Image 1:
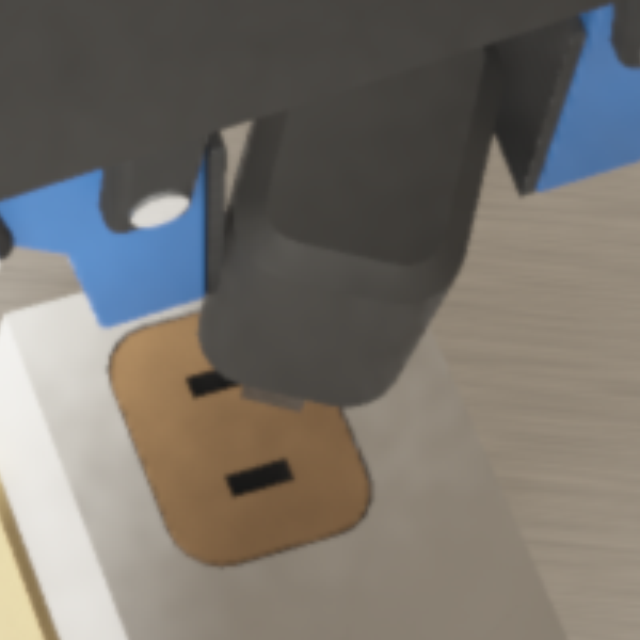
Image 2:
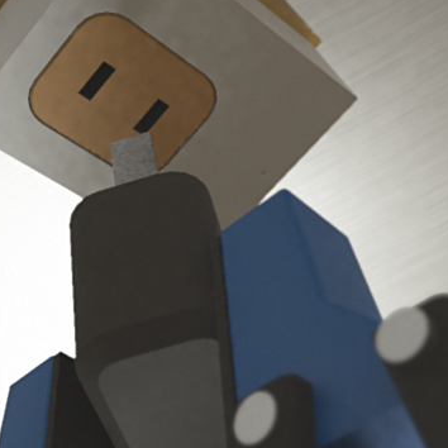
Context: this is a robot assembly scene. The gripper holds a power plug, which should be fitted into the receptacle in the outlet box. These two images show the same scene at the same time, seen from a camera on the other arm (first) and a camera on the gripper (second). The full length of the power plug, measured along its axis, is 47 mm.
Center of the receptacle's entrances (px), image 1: (239,428)
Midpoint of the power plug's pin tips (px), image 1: (285,344)
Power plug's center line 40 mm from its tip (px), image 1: (359,168)
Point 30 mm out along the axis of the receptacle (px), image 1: (310,315)
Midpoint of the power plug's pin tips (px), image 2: (142,171)
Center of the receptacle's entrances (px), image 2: (124,99)
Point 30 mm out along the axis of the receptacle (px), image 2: (152,186)
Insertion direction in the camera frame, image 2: [-0.18, -0.51, 0.84]
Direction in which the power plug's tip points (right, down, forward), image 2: [-0.12, -0.59, 0.80]
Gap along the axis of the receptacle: 24 mm
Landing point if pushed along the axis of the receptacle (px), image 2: (121,104)
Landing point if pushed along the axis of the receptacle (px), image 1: (230,431)
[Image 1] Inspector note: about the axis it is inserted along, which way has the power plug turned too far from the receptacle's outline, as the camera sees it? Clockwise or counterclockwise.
clockwise
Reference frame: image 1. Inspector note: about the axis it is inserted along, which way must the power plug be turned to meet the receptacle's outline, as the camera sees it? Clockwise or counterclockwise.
counterclockwise
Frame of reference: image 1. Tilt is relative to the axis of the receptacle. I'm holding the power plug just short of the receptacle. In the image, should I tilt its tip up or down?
Down
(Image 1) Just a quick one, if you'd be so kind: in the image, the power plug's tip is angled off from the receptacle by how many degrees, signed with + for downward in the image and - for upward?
-2°
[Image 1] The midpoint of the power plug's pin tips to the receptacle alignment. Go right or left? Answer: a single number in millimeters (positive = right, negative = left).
1
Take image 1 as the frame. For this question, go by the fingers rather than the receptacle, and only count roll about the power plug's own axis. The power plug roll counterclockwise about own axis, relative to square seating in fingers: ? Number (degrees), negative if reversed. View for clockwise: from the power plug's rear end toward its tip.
-31
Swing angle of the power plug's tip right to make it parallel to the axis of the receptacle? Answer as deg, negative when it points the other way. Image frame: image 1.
-6
